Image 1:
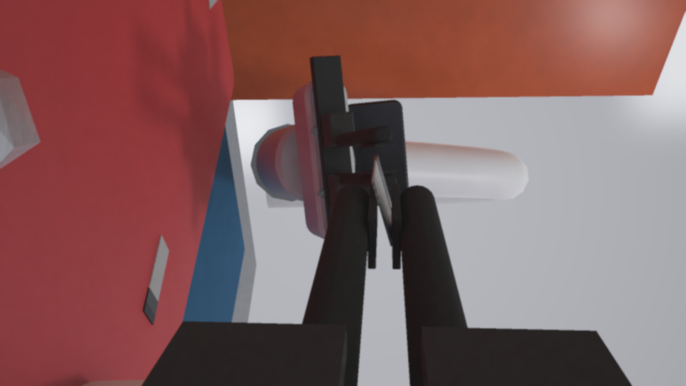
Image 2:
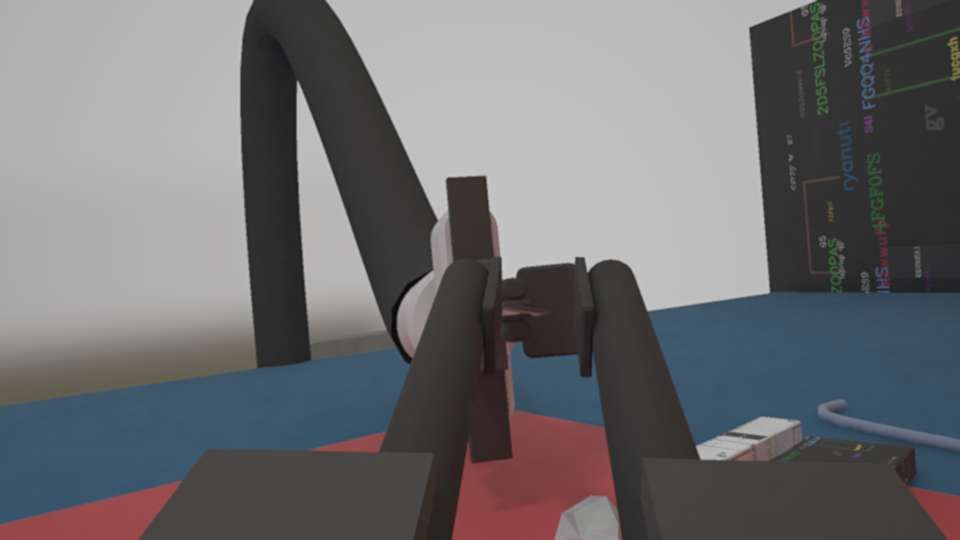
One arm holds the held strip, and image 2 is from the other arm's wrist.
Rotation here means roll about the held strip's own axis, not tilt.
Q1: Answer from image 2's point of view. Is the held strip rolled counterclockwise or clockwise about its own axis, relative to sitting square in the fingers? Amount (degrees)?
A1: 16° clockwise
